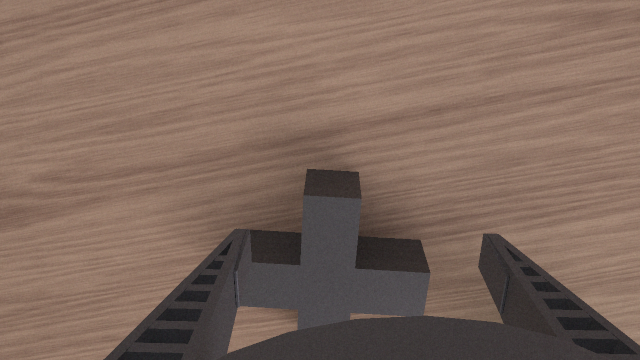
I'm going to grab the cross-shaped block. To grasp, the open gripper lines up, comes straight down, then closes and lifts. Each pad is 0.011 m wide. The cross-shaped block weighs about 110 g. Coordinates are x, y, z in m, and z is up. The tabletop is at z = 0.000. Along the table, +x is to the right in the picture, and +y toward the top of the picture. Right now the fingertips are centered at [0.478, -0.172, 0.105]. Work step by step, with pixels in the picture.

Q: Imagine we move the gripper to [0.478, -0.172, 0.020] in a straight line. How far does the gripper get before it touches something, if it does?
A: Path of the gripper's tip: [365, 248] to [354, 145]
Height above the table: 0.105 m to 0.020 m
Nothing is in the way.
Answer: All the way
